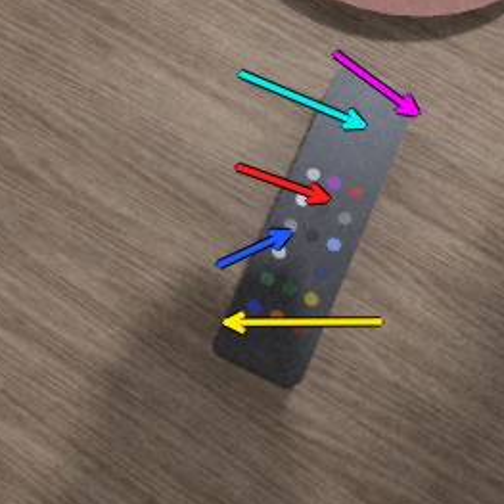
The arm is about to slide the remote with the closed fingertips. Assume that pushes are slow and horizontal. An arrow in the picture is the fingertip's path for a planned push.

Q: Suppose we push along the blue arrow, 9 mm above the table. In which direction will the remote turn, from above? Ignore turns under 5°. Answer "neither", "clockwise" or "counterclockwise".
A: counterclockwise
